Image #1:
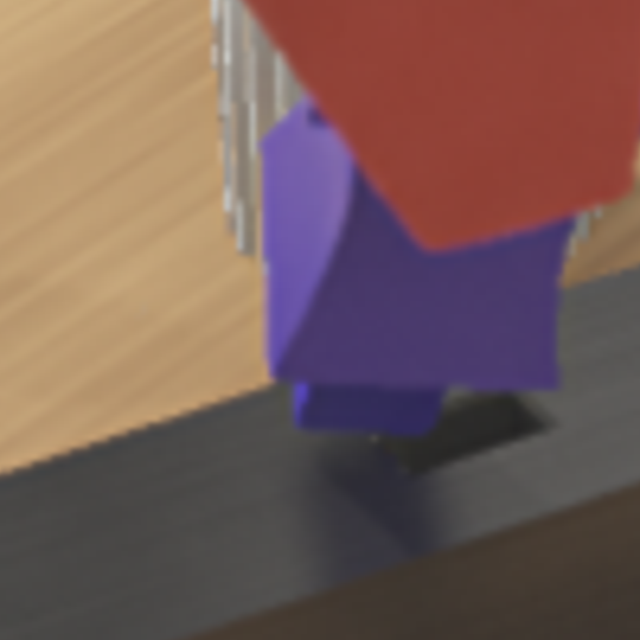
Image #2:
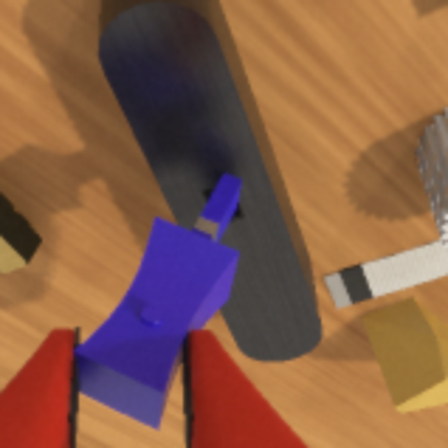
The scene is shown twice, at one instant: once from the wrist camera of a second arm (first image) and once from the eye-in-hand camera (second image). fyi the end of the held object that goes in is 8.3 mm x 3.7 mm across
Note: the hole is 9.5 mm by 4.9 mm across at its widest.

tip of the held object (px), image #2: (232, 187)
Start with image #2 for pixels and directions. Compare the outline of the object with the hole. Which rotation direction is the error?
Clockwise
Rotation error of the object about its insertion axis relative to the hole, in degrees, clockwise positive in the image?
+23
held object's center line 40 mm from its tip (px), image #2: (135, 361)
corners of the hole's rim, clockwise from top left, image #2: (204, 192), (229, 185), (242, 217), (218, 223)
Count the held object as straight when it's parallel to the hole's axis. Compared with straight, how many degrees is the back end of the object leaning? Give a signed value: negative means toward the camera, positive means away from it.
+4°
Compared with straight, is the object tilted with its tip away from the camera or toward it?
It's tilted with its tip toward the camera.
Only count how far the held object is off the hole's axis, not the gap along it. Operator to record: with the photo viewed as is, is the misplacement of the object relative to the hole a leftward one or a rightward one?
Rightward
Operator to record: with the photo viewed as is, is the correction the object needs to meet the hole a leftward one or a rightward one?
Leftward
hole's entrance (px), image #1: (463, 427)
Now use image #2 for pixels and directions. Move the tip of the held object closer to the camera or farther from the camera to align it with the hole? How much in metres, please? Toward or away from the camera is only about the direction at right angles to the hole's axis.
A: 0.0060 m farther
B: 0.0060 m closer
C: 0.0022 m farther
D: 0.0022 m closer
A
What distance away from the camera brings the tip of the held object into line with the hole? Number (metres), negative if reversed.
0.0060
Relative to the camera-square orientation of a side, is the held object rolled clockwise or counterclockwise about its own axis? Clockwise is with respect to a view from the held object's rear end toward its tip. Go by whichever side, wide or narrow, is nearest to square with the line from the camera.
counterclockwise
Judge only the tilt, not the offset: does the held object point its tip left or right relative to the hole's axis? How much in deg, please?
right, 28°
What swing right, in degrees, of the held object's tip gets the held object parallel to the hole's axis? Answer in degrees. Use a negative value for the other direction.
-28
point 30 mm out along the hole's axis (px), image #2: (236, 331)
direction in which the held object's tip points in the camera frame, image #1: [-0.05, 0.42, 0.90]
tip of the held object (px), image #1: (359, 409)
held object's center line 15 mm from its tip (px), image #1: (400, 287)
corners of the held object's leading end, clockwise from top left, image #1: (301, 384), (416, 388), (418, 434), (302, 430)
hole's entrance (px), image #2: (223, 204)
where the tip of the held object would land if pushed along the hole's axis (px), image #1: (360, 428)
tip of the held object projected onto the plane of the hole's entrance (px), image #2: (231, 182)
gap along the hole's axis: 0.0015 m
